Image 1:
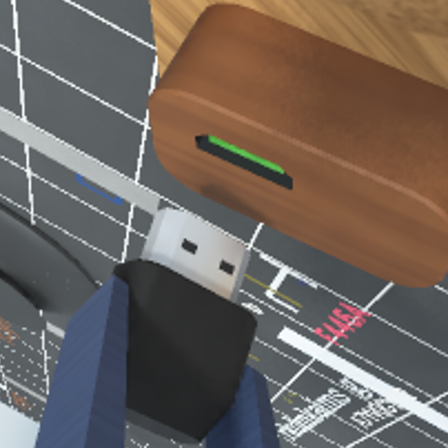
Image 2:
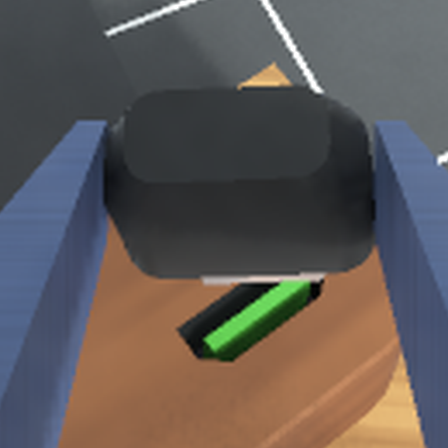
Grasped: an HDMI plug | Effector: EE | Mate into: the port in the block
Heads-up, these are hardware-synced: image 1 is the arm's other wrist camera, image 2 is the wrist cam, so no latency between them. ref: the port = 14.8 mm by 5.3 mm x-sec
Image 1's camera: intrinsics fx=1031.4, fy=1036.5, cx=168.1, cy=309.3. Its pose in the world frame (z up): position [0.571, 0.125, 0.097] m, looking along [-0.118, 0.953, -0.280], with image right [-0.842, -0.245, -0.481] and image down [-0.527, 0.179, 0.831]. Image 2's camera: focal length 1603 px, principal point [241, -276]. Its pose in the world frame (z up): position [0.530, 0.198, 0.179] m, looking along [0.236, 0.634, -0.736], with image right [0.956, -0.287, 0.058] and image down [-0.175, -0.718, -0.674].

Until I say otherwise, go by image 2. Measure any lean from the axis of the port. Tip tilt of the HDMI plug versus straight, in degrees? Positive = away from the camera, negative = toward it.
+7°
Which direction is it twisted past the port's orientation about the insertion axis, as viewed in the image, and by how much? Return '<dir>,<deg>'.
clockwise,37
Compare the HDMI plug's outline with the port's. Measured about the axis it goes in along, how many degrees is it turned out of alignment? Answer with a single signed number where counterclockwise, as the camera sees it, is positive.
-37 degrees
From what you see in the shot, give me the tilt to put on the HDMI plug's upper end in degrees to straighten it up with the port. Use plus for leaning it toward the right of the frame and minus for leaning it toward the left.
8°
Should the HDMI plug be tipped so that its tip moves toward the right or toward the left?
Its tip should move toward the left.
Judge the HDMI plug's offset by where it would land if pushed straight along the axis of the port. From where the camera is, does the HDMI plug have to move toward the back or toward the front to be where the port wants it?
back
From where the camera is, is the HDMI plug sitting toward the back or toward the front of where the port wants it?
front
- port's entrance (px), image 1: [243, 159]
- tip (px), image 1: [208, 230]
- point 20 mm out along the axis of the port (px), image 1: [172, 282]
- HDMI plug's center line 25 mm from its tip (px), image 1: [149, 408]
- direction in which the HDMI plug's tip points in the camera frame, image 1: [0.30, -0.90, 0.30]
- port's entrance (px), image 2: [259, 305]
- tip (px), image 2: [262, 256]
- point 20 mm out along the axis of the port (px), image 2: [275, 205]
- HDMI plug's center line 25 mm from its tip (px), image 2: [229, 143]
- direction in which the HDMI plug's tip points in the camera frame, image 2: [0.11, 0.59, 0.80]
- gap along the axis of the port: 11.5 mm
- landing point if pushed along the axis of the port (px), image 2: [253, 311]
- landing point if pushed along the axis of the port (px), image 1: [248, 161]
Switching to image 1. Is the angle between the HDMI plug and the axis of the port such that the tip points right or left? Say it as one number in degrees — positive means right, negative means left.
-11
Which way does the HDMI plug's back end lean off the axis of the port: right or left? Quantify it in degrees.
right, 11°
